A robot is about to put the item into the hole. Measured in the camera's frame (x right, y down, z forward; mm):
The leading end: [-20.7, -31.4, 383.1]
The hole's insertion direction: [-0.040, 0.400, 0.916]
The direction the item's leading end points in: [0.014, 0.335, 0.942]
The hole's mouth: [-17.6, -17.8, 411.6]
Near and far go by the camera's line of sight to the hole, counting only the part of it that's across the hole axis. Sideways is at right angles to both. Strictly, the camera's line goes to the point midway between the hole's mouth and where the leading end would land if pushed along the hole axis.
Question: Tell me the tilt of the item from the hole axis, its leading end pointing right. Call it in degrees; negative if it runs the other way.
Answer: 3
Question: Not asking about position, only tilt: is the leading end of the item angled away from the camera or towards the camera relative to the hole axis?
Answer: away
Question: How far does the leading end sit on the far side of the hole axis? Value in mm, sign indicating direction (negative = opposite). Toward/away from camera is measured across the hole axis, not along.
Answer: 1
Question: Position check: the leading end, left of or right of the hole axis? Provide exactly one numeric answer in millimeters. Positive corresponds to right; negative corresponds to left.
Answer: -4
